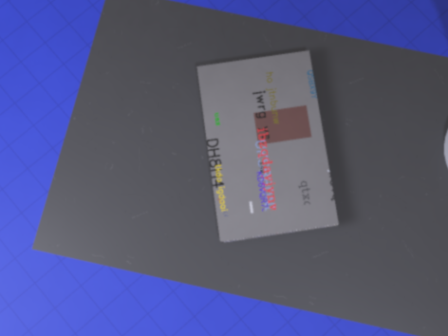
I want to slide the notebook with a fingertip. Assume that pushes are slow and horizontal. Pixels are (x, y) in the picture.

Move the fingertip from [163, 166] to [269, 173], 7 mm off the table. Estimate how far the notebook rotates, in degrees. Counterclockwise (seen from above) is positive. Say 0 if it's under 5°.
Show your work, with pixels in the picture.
In the picture, it goes mostly right.
The center of mass is at [266, 145].
The push's line passes below the center of mass.
Pushing right, below the center of mass, turns it counterclockwise.
Answer: 21
